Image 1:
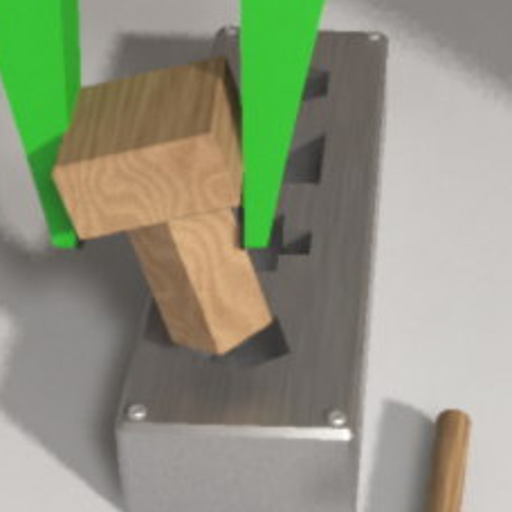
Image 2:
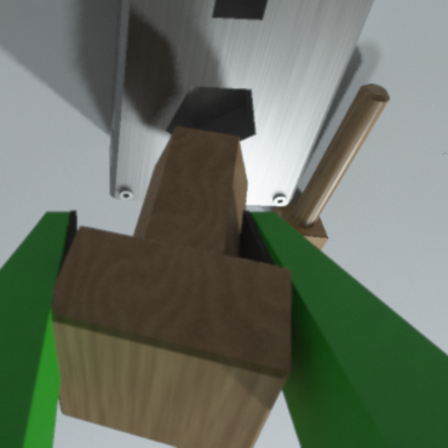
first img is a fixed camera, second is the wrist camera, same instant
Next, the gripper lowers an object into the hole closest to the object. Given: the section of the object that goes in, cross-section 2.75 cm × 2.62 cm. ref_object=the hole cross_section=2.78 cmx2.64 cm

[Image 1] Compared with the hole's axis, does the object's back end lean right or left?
Left
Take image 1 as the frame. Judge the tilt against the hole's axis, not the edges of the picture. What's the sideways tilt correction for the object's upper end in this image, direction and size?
Right, 15°
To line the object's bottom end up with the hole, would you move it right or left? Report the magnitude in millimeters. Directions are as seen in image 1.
Right, 4.4 mm
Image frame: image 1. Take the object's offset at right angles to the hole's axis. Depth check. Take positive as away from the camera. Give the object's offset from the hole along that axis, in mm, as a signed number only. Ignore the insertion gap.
-5.9
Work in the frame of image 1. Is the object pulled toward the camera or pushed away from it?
pulled
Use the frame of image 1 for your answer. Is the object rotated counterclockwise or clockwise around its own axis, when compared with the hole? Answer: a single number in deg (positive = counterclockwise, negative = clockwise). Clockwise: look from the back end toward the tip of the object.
3
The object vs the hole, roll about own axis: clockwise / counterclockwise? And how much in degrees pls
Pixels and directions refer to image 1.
Counterclockwise, 3°
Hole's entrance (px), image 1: (241, 340)
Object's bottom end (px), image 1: (225, 324)
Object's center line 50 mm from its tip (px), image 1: (166, 174)
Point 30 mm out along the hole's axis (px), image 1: (238, 253)
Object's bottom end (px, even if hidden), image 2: (203, 160)
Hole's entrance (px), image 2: (213, 120)
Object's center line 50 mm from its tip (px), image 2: (172, 309)
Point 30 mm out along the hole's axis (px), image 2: (231, 194)
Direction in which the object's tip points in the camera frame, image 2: [0.26, -0.63, 0.73]
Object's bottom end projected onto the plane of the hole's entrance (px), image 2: (198, 137)
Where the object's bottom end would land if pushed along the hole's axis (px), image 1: (226, 354)
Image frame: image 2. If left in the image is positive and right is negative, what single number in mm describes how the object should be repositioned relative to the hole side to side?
-5.4 mm
